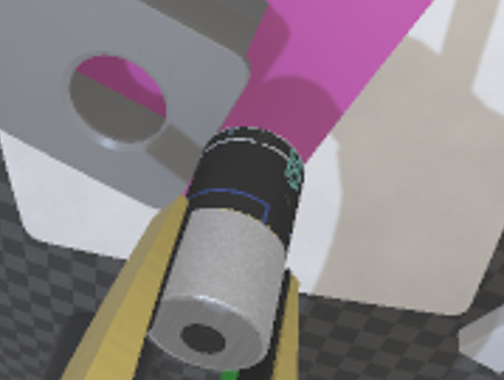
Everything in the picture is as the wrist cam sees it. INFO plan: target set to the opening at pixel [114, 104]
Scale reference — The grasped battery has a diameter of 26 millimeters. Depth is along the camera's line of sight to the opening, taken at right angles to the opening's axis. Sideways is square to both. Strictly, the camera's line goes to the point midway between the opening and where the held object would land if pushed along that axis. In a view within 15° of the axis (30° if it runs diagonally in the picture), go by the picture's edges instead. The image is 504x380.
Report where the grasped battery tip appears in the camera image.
(253, 166)
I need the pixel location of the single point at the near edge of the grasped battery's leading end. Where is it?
(274, 132)
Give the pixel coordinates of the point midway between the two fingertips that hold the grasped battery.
(228, 245)
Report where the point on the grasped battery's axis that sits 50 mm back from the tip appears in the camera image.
(203, 336)
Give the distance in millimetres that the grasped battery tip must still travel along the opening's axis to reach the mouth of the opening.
2.3 mm
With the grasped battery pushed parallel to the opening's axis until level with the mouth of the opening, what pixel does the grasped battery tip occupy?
(255, 160)
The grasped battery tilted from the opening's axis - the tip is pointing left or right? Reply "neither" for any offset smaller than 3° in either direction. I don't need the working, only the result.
neither
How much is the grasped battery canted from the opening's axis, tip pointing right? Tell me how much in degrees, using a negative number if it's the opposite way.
0
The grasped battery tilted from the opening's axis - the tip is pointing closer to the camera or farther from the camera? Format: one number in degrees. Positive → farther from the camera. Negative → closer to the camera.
0
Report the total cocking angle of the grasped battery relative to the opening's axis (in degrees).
0°
